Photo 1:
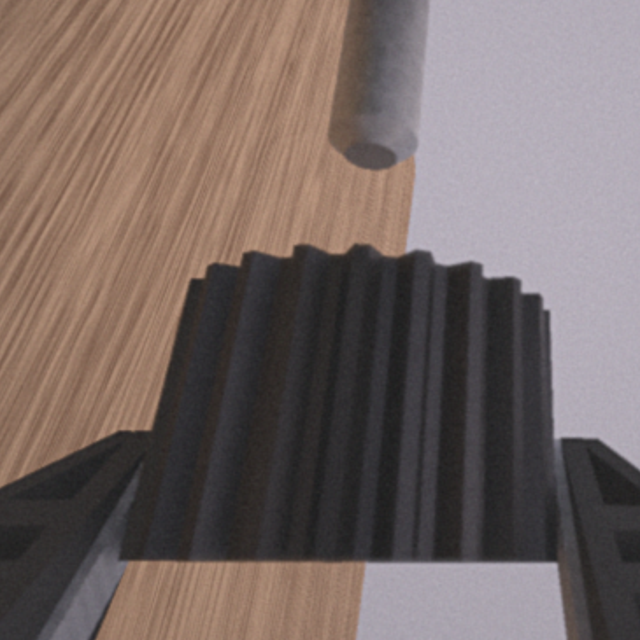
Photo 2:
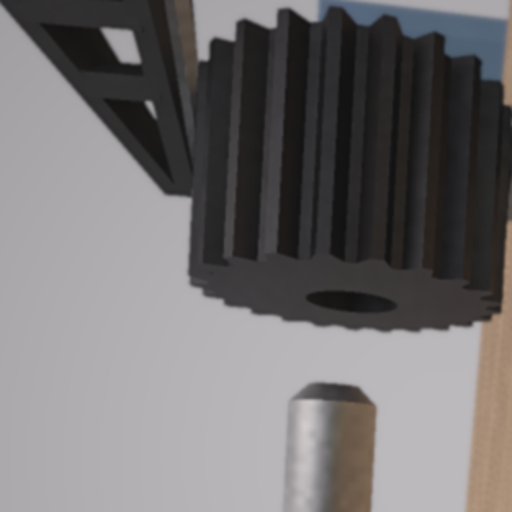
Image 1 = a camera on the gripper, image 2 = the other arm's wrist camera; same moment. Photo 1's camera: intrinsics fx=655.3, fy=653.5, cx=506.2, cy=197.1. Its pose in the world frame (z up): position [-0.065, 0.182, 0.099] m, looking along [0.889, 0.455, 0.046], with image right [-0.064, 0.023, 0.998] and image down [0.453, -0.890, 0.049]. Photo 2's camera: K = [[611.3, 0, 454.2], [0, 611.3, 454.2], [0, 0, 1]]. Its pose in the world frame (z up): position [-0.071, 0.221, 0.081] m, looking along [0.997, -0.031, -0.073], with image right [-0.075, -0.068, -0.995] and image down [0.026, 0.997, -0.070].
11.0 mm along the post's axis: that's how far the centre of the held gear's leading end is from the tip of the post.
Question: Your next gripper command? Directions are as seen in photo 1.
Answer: Move the held gear 2.1 mm left and 12.8 mm to the near side. Then push it straight on.
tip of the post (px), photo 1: [371, 156]
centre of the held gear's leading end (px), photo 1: [375, 316]
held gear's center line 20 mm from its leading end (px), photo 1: [352, 537]
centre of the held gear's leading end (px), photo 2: [351, 302]
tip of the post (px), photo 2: [334, 385]
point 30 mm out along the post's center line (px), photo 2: [350, 72]
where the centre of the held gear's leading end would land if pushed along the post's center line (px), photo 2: [346, 396]
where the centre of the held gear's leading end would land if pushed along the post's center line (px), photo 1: [385, 220]

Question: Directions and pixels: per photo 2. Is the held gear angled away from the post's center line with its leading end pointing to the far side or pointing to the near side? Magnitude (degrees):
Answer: 0 degrees
